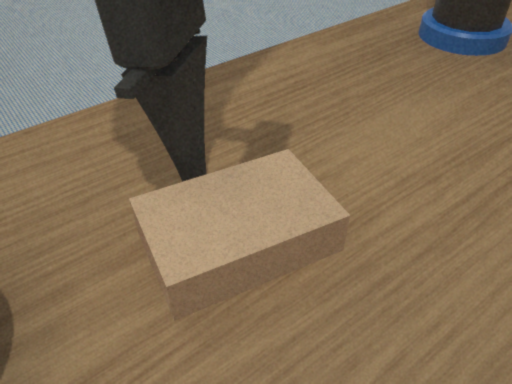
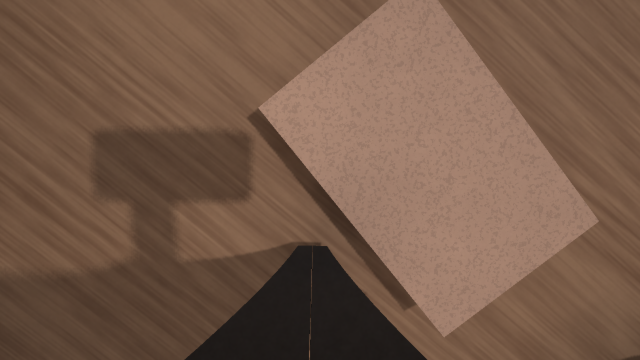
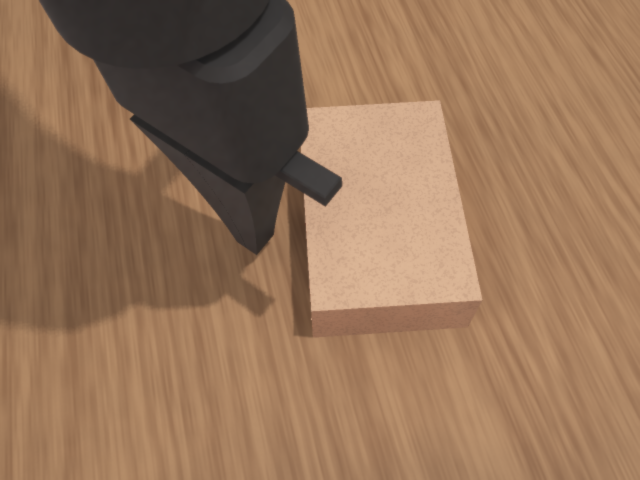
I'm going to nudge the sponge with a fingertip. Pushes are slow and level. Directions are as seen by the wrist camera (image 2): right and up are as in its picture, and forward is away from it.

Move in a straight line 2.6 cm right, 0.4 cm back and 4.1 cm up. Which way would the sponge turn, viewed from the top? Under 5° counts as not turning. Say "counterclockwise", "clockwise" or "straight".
clockwise
